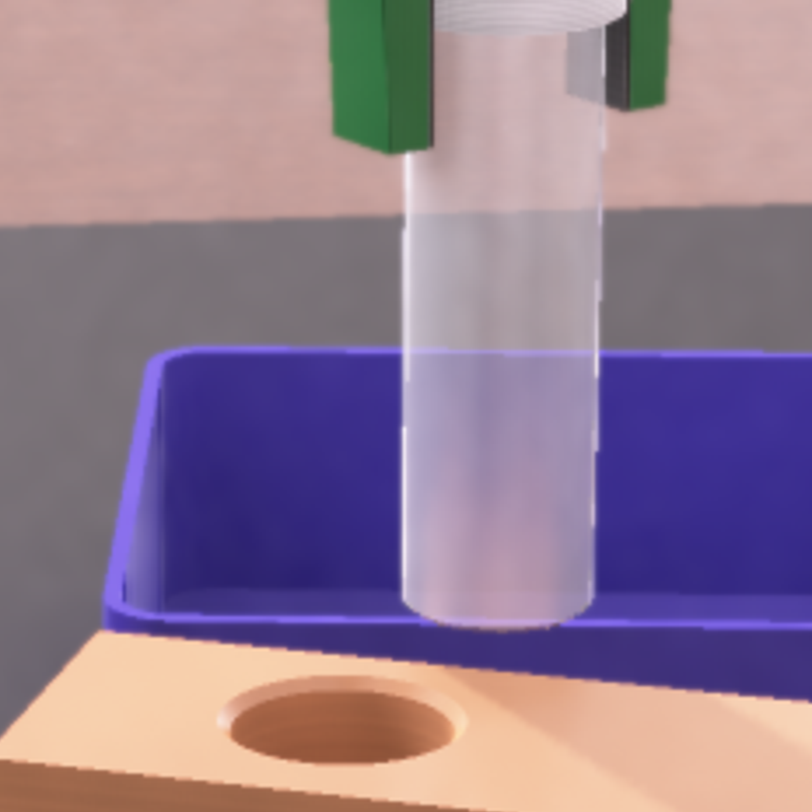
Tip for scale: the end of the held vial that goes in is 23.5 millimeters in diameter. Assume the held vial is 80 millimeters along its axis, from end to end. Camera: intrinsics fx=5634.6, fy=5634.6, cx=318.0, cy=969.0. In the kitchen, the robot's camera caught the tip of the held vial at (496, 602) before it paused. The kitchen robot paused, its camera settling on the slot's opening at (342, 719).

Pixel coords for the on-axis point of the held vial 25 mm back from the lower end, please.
(500, 408)
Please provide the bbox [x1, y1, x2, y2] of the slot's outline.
[230, 679, 454, 760]
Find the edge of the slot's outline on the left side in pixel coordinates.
(230, 718)
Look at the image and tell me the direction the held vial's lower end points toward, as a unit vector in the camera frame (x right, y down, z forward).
[0.00, 0.92, 0.40]
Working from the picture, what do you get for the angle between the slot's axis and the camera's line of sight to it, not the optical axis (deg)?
69
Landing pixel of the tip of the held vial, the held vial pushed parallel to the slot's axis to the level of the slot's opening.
(496, 637)
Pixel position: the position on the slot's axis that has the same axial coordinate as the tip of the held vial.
(342, 683)
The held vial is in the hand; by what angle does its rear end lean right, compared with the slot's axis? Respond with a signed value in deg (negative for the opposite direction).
0
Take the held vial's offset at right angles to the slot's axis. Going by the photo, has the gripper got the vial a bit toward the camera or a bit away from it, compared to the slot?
A bit away from the camera, 28.5 mm.
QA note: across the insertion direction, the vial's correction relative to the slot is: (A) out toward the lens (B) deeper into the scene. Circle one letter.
A
